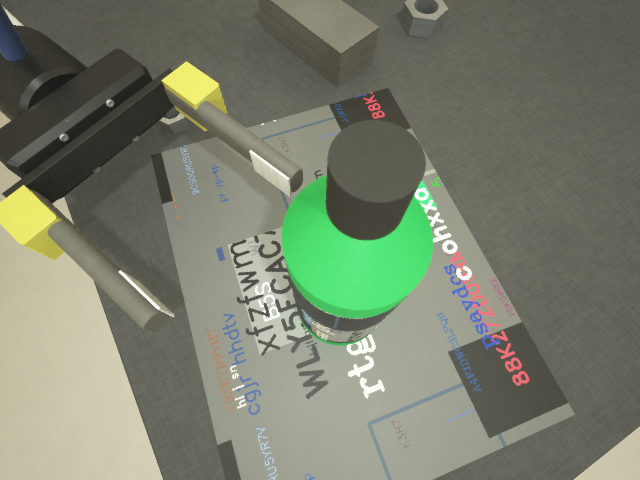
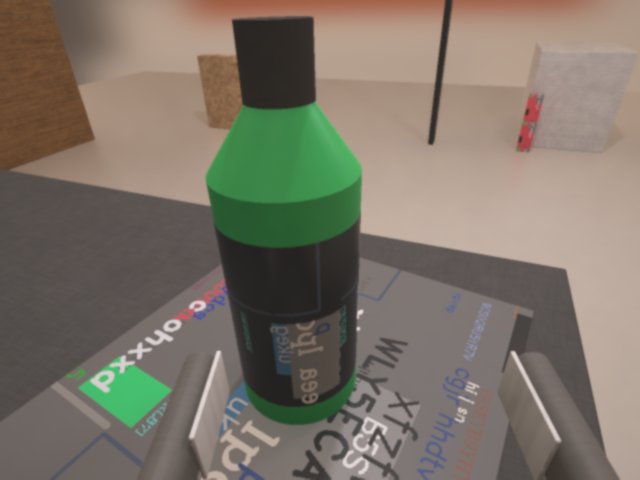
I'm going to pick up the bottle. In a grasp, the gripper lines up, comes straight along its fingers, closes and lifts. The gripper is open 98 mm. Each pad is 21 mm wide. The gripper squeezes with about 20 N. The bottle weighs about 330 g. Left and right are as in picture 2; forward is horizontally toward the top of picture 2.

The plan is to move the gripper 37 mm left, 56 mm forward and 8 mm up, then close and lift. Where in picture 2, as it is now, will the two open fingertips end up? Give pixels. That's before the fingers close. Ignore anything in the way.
[168, 265] and [377, 264]

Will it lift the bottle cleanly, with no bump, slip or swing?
Yes.
